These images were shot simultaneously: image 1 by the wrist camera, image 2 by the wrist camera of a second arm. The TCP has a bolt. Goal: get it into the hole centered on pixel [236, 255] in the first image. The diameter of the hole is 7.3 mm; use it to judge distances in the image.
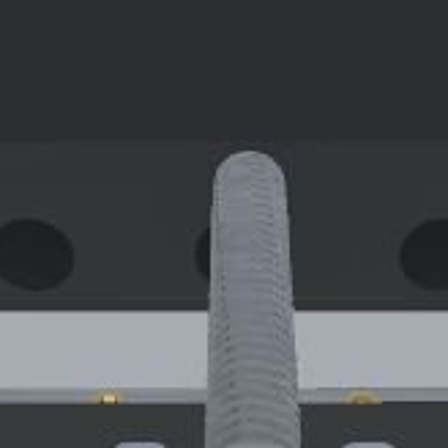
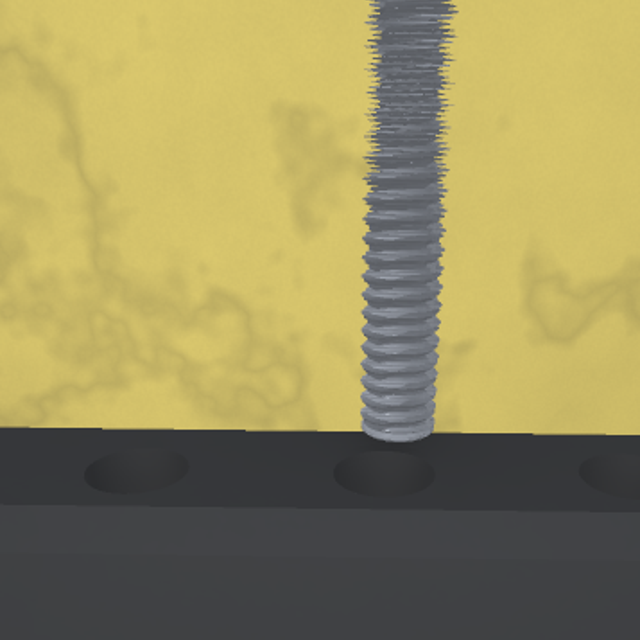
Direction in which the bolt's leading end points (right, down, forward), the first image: [-0.01, -0.63, 0.78]
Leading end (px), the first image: x=249, y=182
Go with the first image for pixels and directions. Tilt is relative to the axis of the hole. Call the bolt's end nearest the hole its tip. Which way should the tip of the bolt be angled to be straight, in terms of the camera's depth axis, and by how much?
Toward the camera, 2°
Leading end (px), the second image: x=397, y=429
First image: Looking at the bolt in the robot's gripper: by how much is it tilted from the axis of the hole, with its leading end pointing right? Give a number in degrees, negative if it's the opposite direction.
0
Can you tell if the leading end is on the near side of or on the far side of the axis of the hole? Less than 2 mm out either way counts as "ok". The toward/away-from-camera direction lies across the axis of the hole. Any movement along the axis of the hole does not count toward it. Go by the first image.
Near side
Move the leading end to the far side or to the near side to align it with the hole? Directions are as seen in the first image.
Far side
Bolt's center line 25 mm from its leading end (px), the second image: x=409, y=61
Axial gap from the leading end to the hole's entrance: 0 mm
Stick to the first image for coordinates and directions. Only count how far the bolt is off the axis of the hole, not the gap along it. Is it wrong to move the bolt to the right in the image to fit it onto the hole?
Yes
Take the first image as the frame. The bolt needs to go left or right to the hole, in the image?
Left
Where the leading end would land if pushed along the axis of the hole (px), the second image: x=397, y=432
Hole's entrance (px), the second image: x=384, y=472
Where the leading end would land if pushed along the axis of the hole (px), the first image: x=249, y=180
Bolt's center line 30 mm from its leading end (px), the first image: x=252, y=411
